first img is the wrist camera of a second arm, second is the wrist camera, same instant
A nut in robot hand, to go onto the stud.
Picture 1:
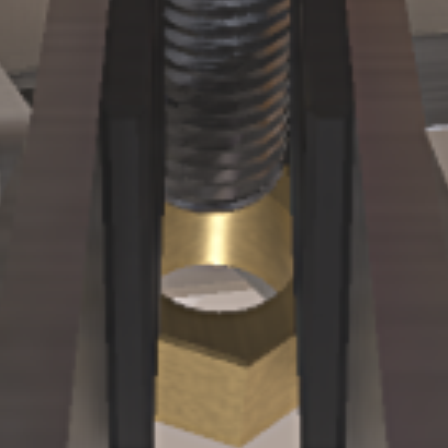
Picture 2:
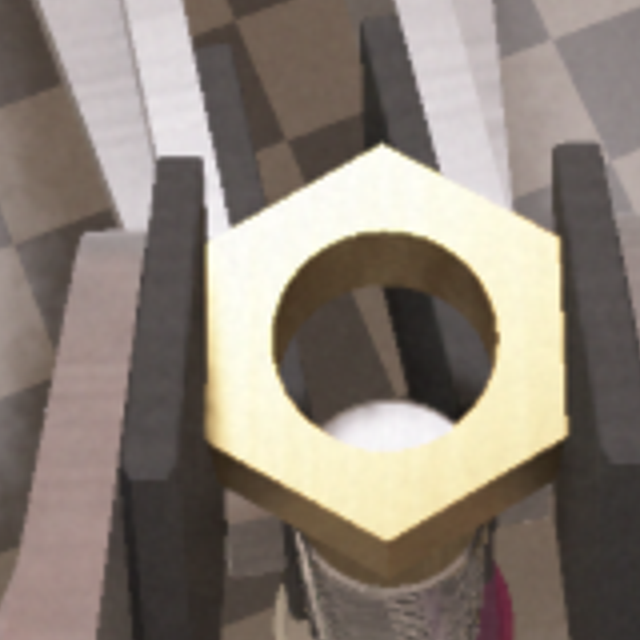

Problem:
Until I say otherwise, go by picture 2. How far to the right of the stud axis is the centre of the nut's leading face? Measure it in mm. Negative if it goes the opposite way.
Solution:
-0.1
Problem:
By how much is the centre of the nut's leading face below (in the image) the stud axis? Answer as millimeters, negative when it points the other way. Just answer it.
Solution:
-4.4
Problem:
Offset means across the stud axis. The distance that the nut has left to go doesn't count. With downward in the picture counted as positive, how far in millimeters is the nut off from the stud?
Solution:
-4.4 mm
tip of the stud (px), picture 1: [208, 157]
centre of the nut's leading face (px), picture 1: [218, 243]
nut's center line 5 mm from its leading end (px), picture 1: [214, 293]
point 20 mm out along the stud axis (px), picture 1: [196, 351]
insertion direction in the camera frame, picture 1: [0.05, -0.78, -0.62]
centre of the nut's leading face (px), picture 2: [386, 388]
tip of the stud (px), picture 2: [389, 494]
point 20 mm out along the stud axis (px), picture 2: [386, 382]
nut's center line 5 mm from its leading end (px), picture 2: [385, 359]
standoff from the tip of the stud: 3.1 mm
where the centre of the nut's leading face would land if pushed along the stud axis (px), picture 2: [386, 405]
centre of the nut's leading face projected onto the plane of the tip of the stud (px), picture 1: [220, 212]
